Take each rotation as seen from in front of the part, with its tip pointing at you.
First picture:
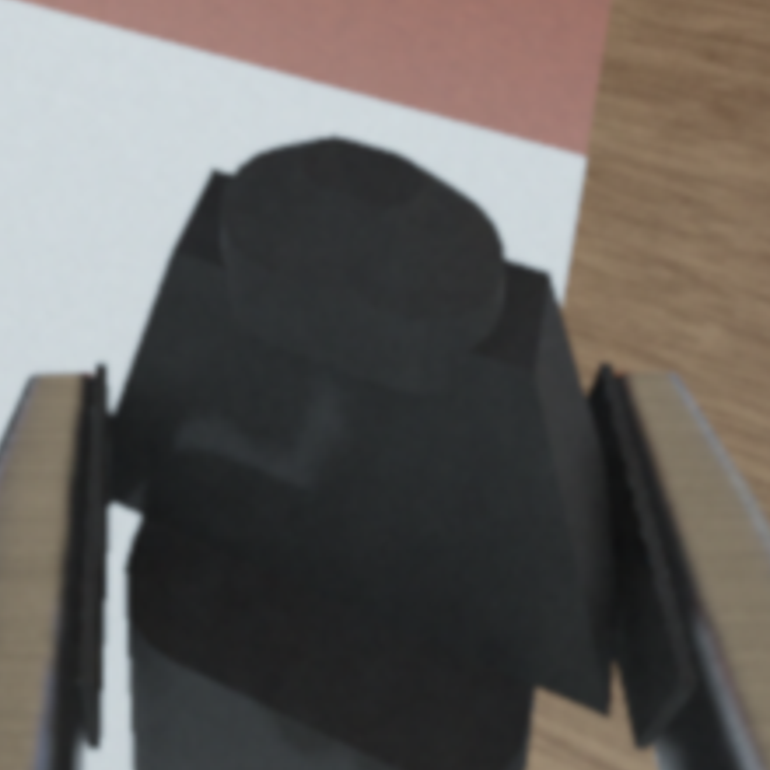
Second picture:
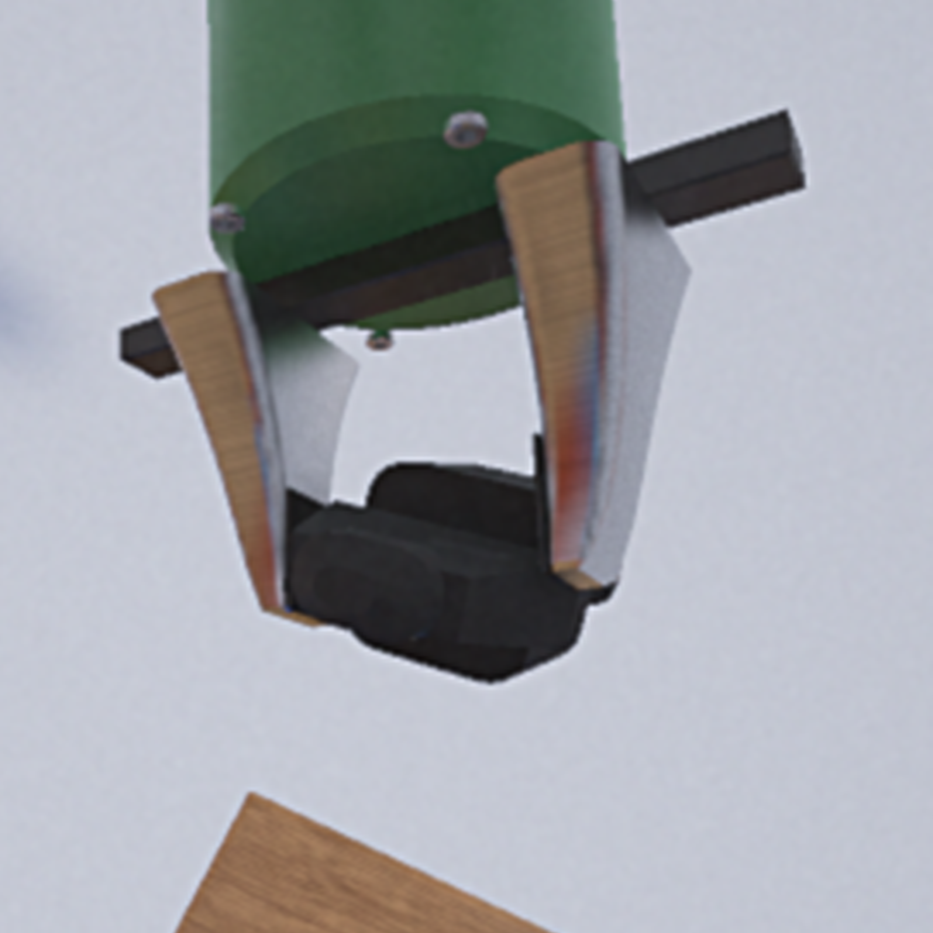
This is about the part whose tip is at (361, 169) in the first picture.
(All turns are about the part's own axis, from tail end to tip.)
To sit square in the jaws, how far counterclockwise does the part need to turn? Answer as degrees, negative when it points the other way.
23
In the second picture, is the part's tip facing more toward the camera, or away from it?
Toward
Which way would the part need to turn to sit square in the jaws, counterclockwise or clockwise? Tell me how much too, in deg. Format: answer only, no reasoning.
Counterclockwise, 23 degrees
